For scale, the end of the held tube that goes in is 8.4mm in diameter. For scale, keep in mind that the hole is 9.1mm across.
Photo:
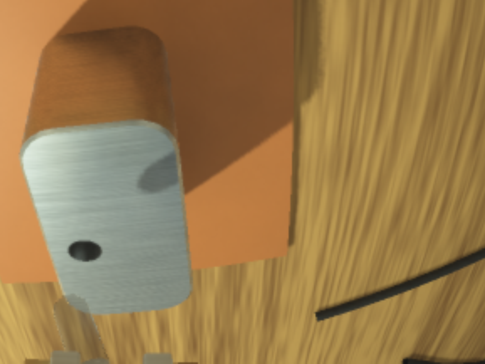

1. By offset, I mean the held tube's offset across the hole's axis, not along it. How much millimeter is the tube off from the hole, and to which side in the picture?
3.6 mm to the left
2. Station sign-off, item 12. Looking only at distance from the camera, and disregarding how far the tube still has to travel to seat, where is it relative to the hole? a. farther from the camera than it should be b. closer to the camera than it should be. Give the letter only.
b
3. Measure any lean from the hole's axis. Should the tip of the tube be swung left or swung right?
It should be swung right.
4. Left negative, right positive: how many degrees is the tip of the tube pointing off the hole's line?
-18°
